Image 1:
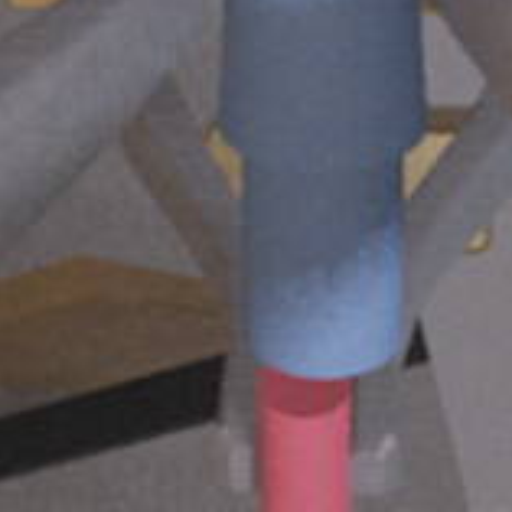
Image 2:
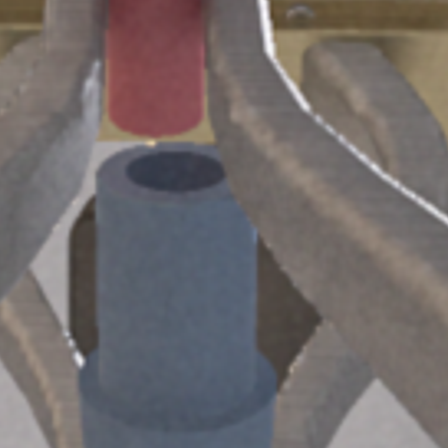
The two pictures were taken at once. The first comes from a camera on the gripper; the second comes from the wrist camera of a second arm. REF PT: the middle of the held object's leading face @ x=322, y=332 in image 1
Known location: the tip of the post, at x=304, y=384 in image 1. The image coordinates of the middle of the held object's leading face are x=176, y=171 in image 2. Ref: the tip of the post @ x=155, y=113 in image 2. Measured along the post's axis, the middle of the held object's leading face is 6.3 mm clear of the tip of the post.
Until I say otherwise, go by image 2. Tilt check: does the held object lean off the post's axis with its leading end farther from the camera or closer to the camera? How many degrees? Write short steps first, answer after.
Leading end at x=176, y=171
20 mm back along its center line: x=176, y=357
If it were straight, that would be at x=176, y=341
The difference has a component of 17.8 px closer to the camera
At about 6.25 px/mm, that's 17.8 / 6.25 = 2.8 mm
Its back end leans asin(2.8 / 20) = 8° that way, so its leading end points farther from the camera
So: Farther, 8°
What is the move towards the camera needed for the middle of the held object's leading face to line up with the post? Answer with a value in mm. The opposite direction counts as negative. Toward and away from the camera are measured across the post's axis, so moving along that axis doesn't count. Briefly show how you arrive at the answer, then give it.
Leading end at x=176, y=171, post at x=155, y=113
Gap along the axis ≈ 6.3 mm
Pushed straight on, it lands at x=175, y=113
Its miss has a component of 0.4 px closer to the camera
Scale that way ≈ 5.22 px/mm
Offset = 0.4 / 5.22 = 0.1 mm
So: -0.1
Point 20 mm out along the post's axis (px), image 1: x=301, y=216
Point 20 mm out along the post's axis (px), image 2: x=157, y=288
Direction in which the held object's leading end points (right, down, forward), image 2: [-0.02, -0.97, -0.24]
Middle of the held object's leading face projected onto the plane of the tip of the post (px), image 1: x=323, y=384
